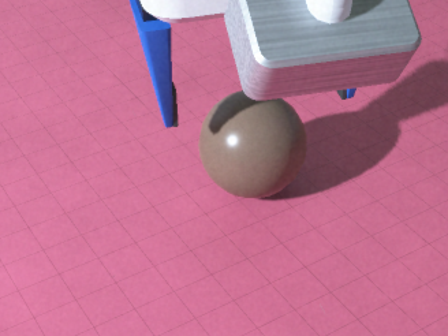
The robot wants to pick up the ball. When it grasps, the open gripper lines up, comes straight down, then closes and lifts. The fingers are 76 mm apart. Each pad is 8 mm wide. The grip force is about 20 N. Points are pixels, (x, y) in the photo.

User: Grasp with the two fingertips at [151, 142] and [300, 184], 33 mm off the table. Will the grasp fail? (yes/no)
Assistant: yes
